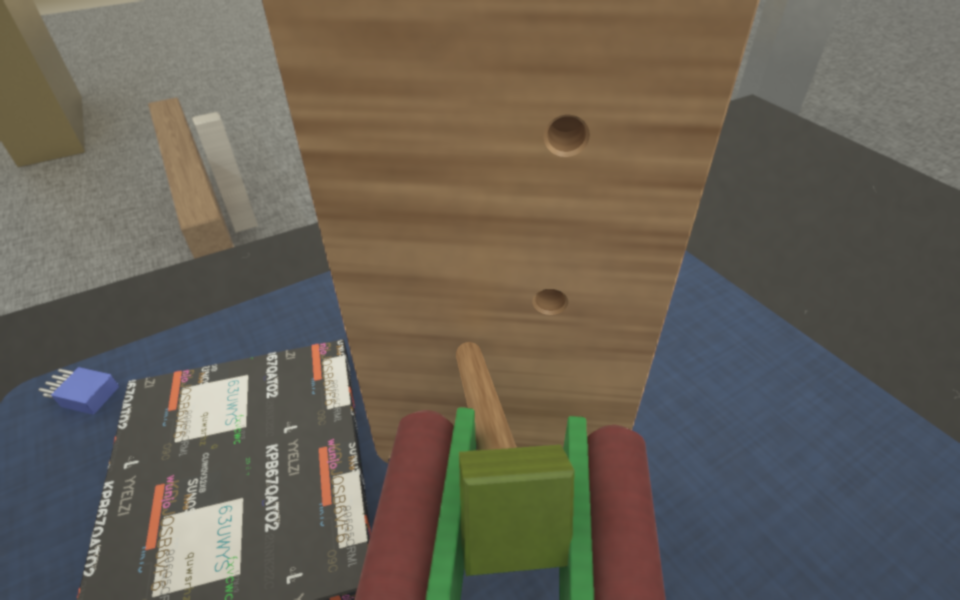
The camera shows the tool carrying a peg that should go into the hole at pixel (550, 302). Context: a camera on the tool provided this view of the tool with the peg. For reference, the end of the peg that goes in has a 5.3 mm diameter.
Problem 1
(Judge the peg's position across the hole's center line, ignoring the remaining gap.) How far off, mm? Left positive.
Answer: 15 mm

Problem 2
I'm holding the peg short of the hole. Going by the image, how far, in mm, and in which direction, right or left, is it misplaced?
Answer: 15 mm, left

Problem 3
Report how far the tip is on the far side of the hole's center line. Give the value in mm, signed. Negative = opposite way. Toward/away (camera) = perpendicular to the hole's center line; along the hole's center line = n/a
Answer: 13

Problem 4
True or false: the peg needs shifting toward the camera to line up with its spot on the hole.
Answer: True

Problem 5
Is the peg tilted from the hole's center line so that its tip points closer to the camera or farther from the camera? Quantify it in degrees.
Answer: Farther, 31 deg

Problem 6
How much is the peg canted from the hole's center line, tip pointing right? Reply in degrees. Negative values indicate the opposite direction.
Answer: -11

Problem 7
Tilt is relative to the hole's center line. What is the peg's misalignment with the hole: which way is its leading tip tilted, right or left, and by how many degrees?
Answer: Left, 11 degrees

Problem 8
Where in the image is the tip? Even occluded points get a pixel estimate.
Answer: [468, 354]

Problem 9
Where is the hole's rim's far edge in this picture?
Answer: [548, 312]

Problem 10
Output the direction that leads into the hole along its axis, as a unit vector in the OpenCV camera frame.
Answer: [0.11, -0.68, 0.72]

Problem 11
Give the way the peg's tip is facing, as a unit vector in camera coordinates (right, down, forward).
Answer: [-0.12, -0.23, 0.97]

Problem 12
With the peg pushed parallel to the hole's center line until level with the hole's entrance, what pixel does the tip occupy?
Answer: [471, 339]
